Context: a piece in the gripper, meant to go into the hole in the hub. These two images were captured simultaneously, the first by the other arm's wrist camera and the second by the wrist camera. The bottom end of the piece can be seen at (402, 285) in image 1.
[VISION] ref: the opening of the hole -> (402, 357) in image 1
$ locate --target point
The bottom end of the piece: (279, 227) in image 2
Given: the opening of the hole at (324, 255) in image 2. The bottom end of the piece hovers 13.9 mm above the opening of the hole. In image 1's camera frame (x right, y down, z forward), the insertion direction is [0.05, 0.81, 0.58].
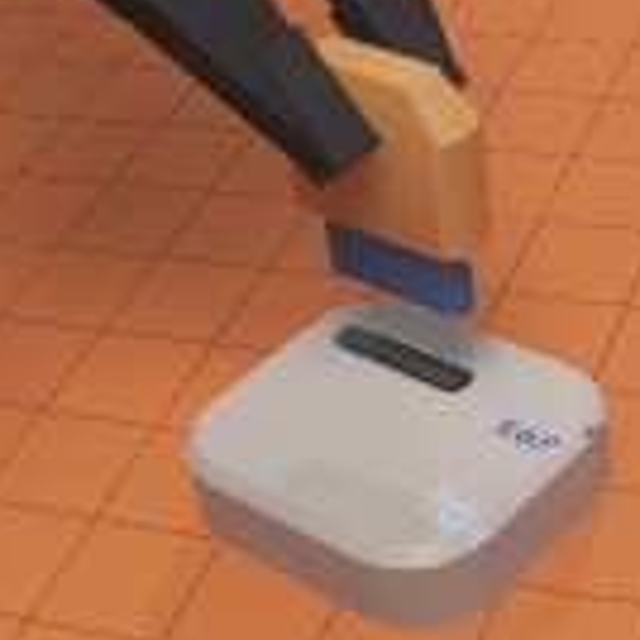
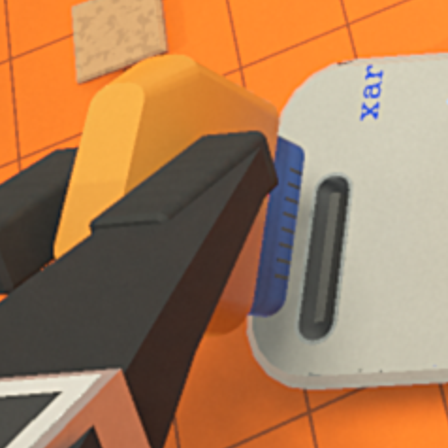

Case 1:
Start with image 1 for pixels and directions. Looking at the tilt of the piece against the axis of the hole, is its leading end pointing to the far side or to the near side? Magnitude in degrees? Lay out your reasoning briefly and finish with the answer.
Leading end at (402, 285)
30 mm back along its center line: (376, 104)
If it were straight, that would be at (371, 99)
The difference has a component of 4.7 px to the near side
At about 3.7 px/mm, that's 4.7 / 3.7 = 1.3 mm
Its tail end leans asin(1.3 / 30) = 2° that way, so its leading end points to the far side
Answer: 2 degrees to the far side
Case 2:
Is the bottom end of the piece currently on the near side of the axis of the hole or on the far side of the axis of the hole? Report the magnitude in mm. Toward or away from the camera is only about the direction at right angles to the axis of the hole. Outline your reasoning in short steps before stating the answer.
Image 1: leading end at (402, 285), hole at (402, 357)
Image 2: leading end at (279, 227), hole at (324, 255)
Let g be the gap along the axis, d the offset away from image 1's camera, and s the offset to the right in image 1
s ≈ 1.8 mm
In image 1 it looks 9.9 mm out along the axis: 0.8 g + 0.6 d = 9.9
In image 2 it looks -2.6 mm across the axis (down is positive): 0.86 d - 0.51 s = -2.6
Solving: g = 13.8 mm, d = -2.0 mm
Answer: 2.0 mm to the near side
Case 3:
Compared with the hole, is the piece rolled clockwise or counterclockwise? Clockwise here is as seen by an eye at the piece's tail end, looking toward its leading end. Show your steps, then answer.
Across its leading end, its midline runs from (337, 259) to (471, 313)
Matched to the hole, that would run from (339, 258) to (469, 314)
So it's rolled about 2° counterclockwise
Answer: counterclockwise
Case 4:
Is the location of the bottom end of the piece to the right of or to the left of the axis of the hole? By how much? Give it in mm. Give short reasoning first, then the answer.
Leading end at (402, 285), hole at (402, 357)
Gap along the axis ≈ 13.9 mm
Pushed straight in, it lands at (416, 364)
Its miss has a component of 12.1 px right
Scale that way ≈ 6.9 px/mm
Offset = 12.1 / 6.9 = 1.8 mm
Answer: 1.8 mm right
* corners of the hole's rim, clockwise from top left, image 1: (327, 341), (352, 322), (480, 374), (456, 396)
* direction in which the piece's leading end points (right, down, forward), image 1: [0.02, 0.79, 0.61]
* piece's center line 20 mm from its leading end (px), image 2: (194, 200)
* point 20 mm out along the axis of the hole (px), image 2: (251, 241)
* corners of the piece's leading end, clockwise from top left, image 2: (274, 147), (307, 143), (285, 314), (249, 317)
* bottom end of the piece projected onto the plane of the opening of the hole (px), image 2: (327, 237)
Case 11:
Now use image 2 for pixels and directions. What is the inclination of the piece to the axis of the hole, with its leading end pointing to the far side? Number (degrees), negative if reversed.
0
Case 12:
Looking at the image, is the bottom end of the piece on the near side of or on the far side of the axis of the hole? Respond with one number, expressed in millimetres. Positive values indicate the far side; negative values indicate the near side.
0.5
